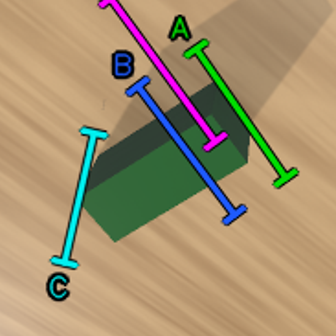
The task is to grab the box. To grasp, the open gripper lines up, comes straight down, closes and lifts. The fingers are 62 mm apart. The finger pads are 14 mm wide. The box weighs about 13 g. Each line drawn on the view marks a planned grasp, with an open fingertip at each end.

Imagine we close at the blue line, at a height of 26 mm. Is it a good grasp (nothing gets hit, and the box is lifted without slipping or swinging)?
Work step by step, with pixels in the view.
Open fingertips: [137, 86] and [234, 214]
Way in: clear.
The fingers overlap it by 12 mm from their tips.
Width at the pads: 22 mm
Once gripped, the pads press on it head-on.
Weight: about 13 g
Center of mass: [167, 159], 11 mm horizontally from the middle of where it's gripped
The pads can hold that.
Answer: Yes
